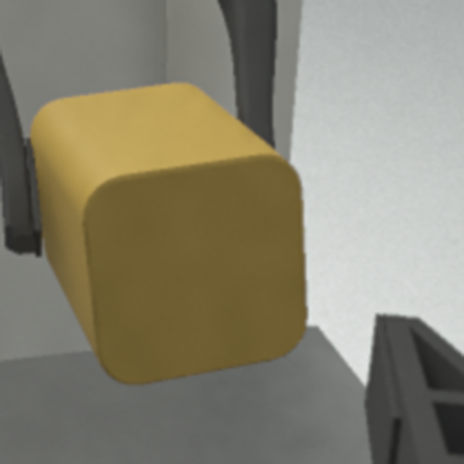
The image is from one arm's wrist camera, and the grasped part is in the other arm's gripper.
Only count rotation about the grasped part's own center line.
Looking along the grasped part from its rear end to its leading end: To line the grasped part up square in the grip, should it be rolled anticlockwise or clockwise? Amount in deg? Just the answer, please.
Anticlockwise, 5.1 degrees
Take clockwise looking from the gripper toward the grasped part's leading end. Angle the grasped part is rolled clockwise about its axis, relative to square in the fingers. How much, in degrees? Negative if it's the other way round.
5.1
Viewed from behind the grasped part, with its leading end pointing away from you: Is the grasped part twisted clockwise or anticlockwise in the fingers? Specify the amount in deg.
Clockwise, 5.1 degrees
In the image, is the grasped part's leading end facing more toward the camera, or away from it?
Toward
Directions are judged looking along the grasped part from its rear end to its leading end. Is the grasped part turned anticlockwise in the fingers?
No
